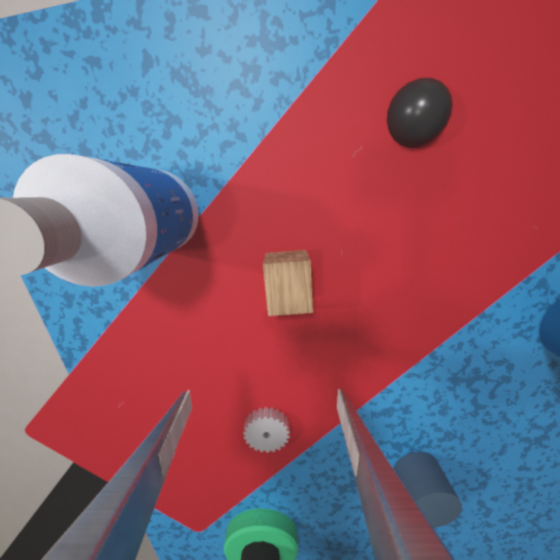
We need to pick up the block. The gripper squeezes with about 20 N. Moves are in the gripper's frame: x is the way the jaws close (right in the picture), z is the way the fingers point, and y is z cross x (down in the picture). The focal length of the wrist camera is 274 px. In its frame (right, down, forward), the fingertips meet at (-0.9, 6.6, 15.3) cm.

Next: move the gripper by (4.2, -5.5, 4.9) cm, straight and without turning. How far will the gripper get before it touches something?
All the way

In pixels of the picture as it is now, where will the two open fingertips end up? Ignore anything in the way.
(267, 278) and (391, 277)

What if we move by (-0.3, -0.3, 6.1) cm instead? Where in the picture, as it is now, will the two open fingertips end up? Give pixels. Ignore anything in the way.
(211, 338) and (318, 337)

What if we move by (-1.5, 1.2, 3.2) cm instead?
(184, 380) and (304, 379)

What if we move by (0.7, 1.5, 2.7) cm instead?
(216, 387) and (339, 387)

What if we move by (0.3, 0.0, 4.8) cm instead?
(215, 351) and (328, 350)

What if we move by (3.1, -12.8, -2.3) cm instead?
(221, 137) and (466, 135)

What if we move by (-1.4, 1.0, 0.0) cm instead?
(169, 413) and (312, 412)

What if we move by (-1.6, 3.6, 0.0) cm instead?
(171, 448) and (307, 447)
